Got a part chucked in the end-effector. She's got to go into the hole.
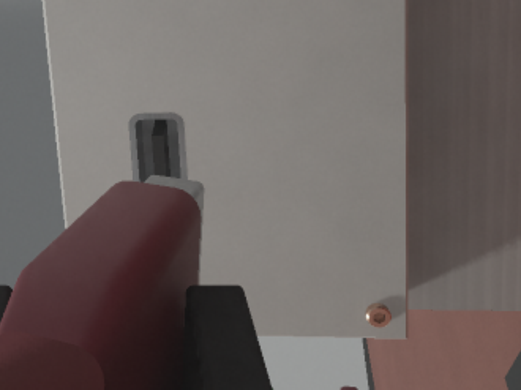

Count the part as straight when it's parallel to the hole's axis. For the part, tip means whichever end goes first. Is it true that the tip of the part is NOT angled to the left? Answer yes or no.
yes

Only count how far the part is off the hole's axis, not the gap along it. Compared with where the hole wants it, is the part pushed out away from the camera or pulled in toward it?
Pulled in

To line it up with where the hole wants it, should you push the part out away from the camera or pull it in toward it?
Push out

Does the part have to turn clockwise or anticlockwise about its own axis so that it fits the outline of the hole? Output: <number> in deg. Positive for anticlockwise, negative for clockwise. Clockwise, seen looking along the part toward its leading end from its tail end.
5.2

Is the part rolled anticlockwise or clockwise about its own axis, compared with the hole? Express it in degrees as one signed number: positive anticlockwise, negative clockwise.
-5.2

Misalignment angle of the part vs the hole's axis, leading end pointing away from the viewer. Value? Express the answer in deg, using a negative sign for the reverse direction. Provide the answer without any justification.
5.7

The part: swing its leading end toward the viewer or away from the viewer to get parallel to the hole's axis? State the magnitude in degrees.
Toward, 5.7 degrees
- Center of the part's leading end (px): (170, 304)
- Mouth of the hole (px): (162, 205)
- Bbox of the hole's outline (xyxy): [134, 118, 188, 287]
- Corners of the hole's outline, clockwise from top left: (134, 119), (177, 118), (188, 287), (147, 286)
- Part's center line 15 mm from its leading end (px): (135, 367)
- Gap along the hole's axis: 41.8 mm
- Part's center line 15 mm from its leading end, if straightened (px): (163, 387)
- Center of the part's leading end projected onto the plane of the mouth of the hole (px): (182, 168)
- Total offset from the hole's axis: 8.4 mm
